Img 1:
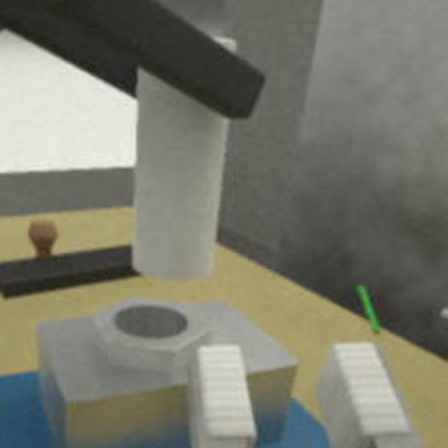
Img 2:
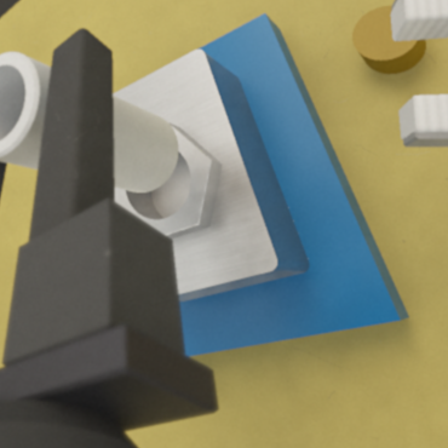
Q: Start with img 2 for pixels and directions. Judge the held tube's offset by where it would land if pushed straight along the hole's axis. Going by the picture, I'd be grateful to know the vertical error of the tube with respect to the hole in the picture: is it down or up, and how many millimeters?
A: Up, 9.4 mm
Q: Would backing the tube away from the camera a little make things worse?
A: No
